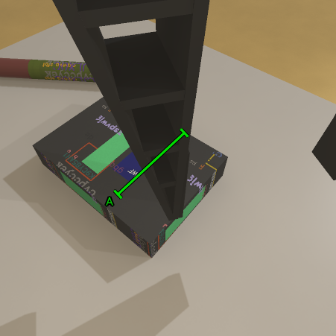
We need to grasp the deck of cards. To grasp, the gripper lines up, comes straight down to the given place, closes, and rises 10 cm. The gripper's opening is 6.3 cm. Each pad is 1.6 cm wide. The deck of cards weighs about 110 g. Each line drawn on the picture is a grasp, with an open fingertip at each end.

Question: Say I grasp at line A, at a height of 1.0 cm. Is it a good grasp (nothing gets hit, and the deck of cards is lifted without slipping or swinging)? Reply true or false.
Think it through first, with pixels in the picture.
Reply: Open fingertips: [117, 194] and [184, 132]
Way in: a finger hits the deck of cards at [105, 179].
Answer: false
